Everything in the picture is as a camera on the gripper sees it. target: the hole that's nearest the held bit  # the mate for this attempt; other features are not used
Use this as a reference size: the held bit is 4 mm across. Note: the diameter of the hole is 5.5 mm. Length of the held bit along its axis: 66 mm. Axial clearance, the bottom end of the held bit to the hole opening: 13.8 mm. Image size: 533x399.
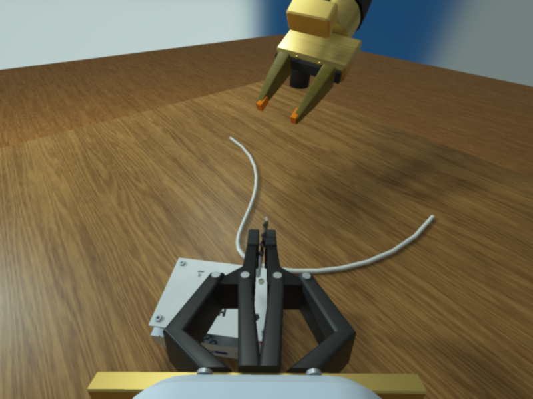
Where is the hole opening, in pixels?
x=261, y=281

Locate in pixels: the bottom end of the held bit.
x=257, y=275

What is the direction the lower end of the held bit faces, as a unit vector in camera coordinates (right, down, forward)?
[-0.11, 0.76, 0.64]

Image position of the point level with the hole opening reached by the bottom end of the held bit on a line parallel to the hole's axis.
x=257, y=283

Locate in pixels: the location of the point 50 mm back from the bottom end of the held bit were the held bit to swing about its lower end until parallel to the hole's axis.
x=257, y=239

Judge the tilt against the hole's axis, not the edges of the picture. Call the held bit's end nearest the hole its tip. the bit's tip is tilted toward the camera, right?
yes

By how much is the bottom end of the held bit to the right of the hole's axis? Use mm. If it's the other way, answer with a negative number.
-3.1

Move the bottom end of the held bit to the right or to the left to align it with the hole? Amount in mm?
right, 3.1 mm

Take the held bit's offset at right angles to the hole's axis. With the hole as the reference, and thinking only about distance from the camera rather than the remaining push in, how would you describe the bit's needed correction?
Further from the camera

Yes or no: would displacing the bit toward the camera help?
No

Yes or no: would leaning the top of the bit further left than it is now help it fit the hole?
yes
